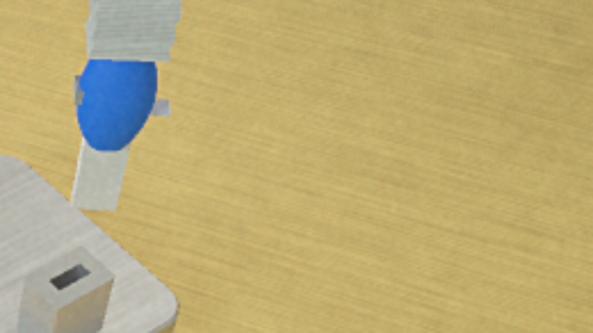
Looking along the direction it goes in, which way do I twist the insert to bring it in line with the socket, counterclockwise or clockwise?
Twist it 39° counterclockwise.
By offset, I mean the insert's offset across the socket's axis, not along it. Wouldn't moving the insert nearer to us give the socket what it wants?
No
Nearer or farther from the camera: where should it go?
farther
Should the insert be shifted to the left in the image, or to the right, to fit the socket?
It should be shifted to the left.
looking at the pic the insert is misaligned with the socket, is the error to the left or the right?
to the right
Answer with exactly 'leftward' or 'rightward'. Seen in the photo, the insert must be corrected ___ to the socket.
leftward
